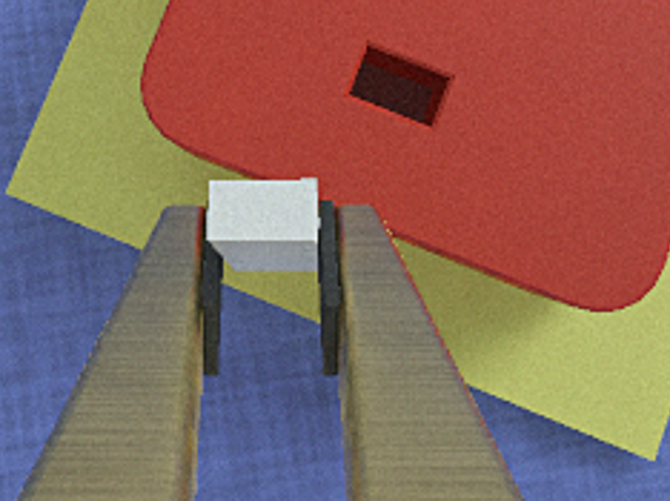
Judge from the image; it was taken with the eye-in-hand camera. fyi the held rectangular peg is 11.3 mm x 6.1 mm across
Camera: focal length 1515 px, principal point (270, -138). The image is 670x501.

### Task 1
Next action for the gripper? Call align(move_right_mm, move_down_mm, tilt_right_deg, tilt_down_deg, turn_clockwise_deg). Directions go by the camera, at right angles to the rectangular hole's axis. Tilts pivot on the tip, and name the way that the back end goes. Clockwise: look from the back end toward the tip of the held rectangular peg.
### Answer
align(17.9, -22.5, 2, 6, 22)

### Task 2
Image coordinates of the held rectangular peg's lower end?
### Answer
(277, 247)

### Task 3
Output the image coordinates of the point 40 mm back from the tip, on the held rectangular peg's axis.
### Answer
(265, 217)

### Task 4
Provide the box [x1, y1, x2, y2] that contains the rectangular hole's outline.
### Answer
[348, 44, 450, 127]

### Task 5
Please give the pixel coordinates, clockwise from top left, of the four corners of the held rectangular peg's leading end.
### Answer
(235, 224), (318, 224), (319, 271), (235, 271)

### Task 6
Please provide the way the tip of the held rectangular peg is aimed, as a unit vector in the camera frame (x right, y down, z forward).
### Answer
[0.04, 0.32, 0.95]

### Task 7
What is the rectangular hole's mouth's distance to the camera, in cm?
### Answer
22.4 cm

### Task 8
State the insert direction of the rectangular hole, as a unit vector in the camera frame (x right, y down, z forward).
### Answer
[0.00, 0.22, 0.97]

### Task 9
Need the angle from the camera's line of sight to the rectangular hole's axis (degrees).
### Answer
6.6 degrees

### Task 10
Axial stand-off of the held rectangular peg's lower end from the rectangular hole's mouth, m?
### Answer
Can't tell exactly when looking along the axis: probably 0.0000 to 0.0190 m. A look from the side would settle it.

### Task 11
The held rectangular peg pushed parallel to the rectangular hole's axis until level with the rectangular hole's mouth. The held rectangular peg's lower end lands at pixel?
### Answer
(276, 245)
